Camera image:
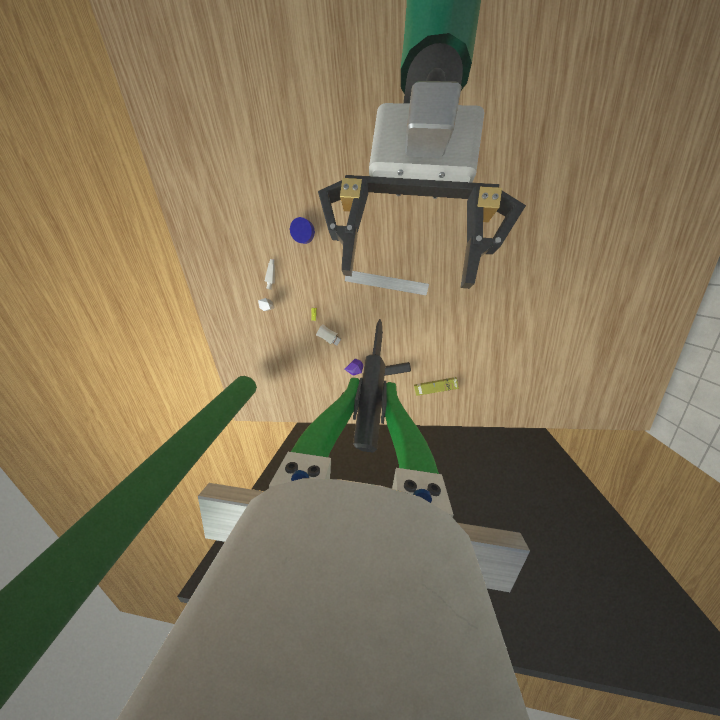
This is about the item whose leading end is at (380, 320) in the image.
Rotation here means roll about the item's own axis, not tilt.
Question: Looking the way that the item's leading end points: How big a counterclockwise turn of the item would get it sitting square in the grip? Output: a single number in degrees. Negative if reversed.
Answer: -19

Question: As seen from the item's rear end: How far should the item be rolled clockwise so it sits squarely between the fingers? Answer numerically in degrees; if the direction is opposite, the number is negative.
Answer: 19
